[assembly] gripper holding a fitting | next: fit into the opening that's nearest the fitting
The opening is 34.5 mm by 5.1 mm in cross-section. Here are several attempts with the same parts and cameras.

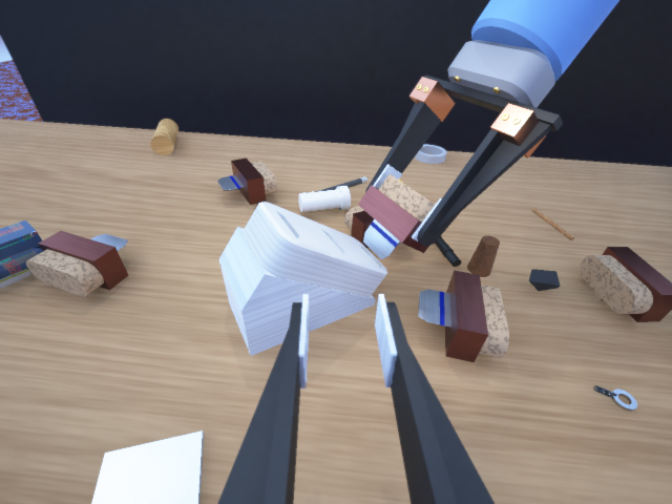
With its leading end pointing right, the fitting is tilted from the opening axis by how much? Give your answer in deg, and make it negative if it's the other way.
0.0

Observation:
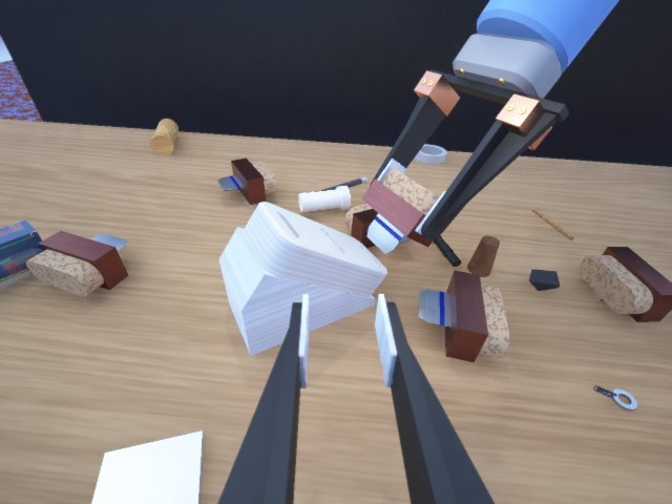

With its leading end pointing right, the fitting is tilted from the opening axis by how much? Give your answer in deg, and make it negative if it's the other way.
+0.2

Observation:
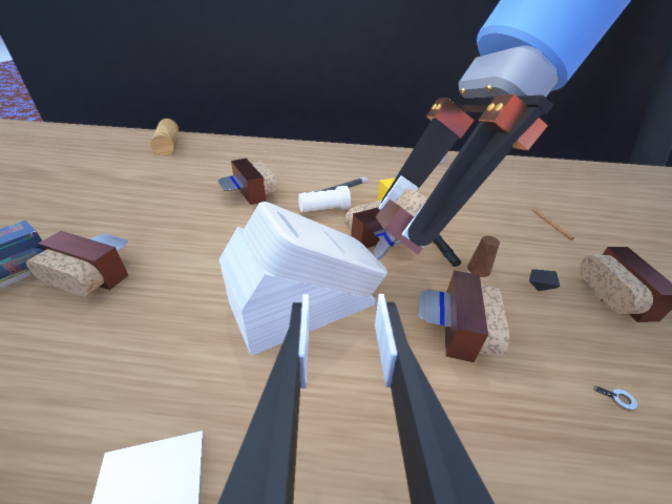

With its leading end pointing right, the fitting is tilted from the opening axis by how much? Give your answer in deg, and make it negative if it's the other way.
-2.8

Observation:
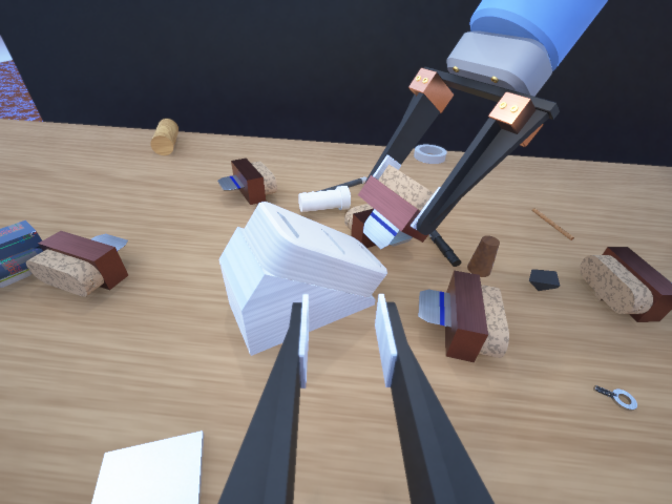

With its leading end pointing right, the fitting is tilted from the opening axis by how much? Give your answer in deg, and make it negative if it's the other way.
0.0

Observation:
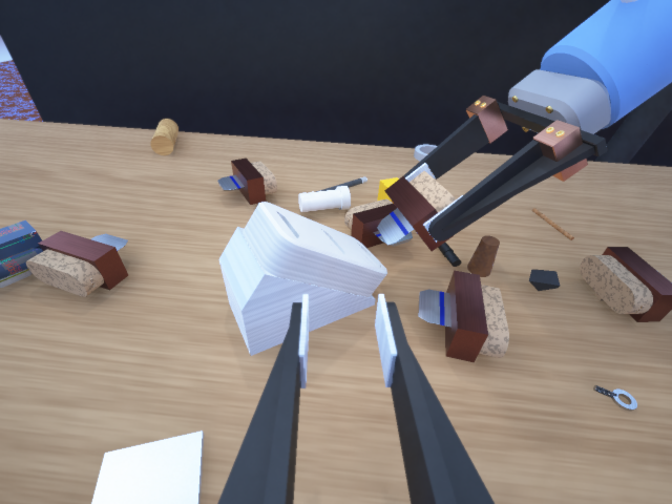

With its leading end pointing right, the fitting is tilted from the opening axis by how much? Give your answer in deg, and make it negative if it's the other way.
-17.2

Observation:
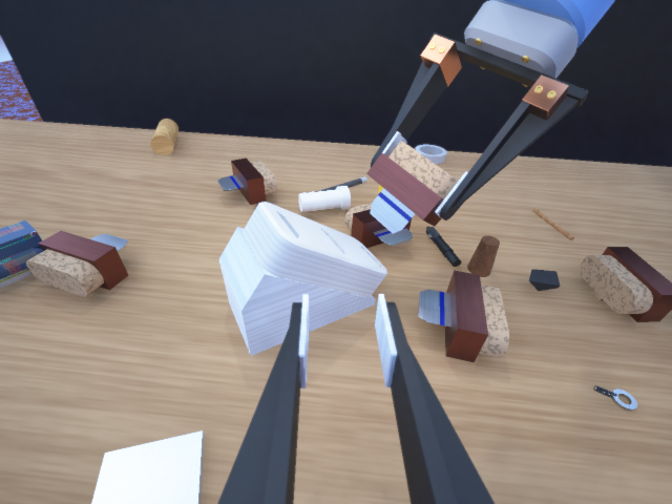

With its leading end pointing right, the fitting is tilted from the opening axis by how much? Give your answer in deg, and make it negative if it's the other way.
-3.2

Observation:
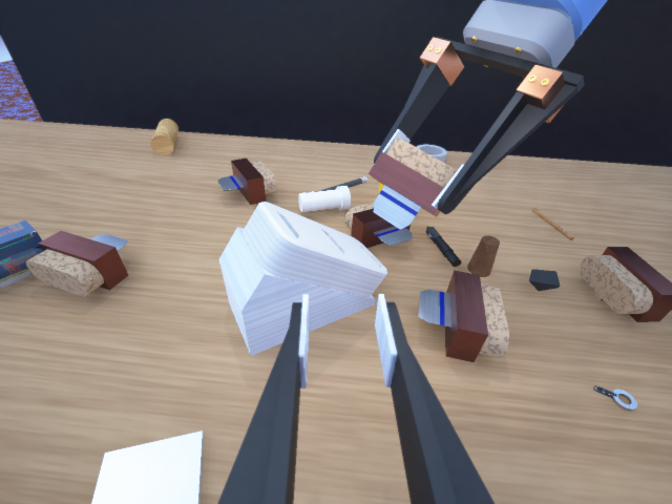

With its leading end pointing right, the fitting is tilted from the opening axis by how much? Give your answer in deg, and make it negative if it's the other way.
+2.7

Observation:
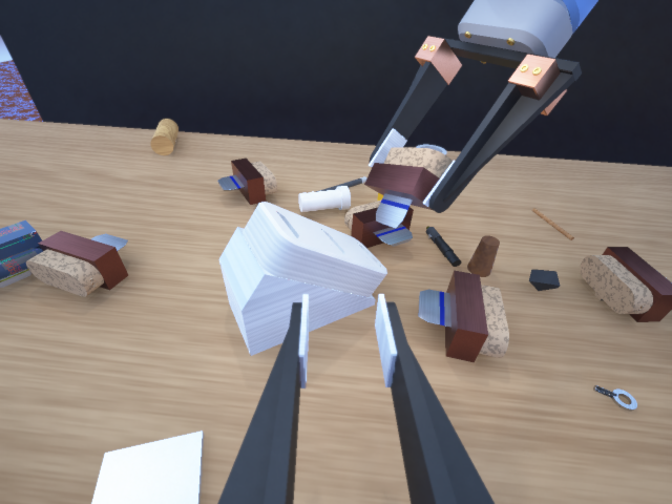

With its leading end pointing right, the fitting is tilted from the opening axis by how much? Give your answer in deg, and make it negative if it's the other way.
+10.8
